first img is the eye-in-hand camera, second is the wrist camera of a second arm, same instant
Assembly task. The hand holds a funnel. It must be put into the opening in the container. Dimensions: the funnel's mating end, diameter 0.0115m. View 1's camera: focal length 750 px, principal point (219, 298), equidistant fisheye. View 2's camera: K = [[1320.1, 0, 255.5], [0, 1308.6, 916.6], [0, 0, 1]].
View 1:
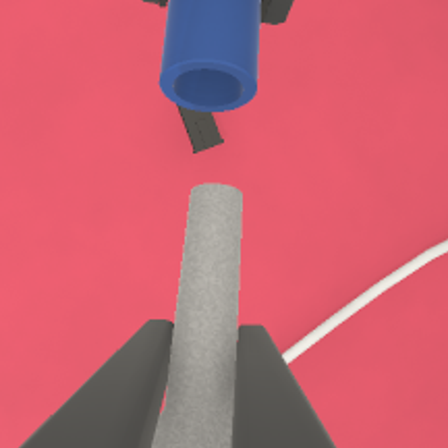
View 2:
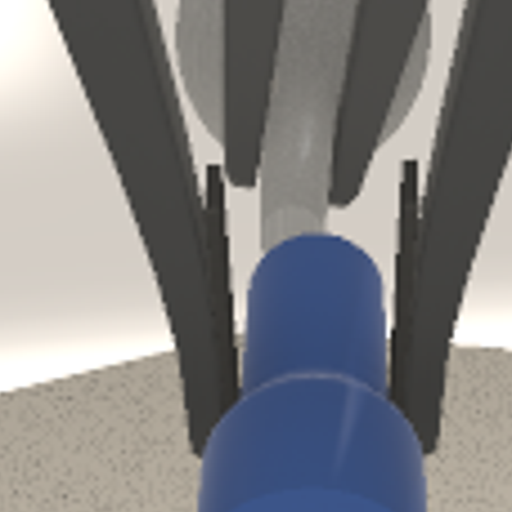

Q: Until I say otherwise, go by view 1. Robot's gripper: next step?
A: Swing the funnel's rear end 3 degrees nearer to the camera, pivoting on its leading end. Shift the funnel 2.9 mm to the left and 3.7 mm nearer to the camera. Then slide it straight in.
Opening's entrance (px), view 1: (207, 88)
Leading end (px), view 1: (216, 193)
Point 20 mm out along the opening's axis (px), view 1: (200, 186)
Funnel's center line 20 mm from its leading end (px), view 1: (207, 303)
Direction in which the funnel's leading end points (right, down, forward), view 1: [0.08, -0.97, 0.23]
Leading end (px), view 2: (292, 238)
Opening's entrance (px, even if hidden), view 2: (315, 297)
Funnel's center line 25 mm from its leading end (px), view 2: (296, 155)
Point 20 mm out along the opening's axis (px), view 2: (317, 214)
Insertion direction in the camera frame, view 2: [-0.04, 0.84, -0.54]
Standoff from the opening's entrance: 19.4 mm
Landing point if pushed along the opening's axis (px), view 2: (289, 320)
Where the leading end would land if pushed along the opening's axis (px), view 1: (222, 100)
